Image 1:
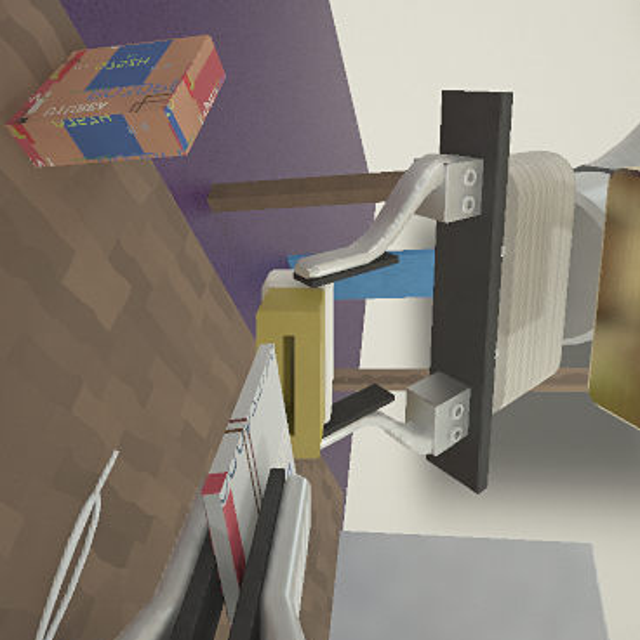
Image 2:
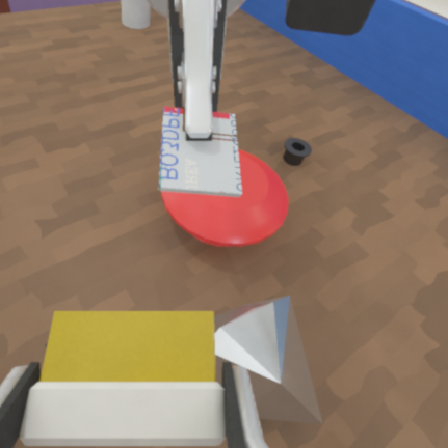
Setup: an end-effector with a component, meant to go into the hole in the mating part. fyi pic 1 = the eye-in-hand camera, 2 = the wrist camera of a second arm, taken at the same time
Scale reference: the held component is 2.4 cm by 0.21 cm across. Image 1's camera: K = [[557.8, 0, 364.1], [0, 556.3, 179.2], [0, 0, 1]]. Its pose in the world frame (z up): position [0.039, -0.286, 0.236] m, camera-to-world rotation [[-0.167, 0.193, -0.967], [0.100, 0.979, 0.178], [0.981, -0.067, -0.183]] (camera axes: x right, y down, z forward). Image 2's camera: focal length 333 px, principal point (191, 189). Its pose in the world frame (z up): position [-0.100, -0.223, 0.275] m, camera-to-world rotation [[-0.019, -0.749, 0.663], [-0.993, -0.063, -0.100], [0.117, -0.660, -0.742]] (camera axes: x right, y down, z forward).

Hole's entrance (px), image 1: (288, 386)
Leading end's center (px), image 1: (279, 412)
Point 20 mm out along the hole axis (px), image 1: (274, 444)
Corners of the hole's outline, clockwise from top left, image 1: (282, 335), (294, 336), (294, 435), (283, 435)
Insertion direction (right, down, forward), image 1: [0.00, -0.18, 0.98]
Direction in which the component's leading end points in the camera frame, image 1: [0.00, -0.18, 0.98]
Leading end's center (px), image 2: (200, 192)
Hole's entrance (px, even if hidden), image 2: (137, 317)
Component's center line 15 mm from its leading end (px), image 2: (199, 151)
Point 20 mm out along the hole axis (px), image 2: (144, 240)
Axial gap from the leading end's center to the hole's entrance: 33.5 mm
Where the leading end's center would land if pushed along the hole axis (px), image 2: (202, 314)
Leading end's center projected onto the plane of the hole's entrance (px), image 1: (302, 322)

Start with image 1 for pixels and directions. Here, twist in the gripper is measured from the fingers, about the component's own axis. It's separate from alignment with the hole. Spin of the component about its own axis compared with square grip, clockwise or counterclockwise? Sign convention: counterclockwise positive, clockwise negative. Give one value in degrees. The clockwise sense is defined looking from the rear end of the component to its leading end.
+9

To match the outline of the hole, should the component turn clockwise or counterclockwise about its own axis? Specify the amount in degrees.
Clockwise, 9°

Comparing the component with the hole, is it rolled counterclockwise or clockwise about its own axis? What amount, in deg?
Counterclockwise, 9°

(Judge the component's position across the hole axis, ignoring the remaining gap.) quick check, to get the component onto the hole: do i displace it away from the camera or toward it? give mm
away from the camera, 15.9 mm

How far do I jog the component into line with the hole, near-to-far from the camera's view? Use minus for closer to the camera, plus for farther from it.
+15.9 mm
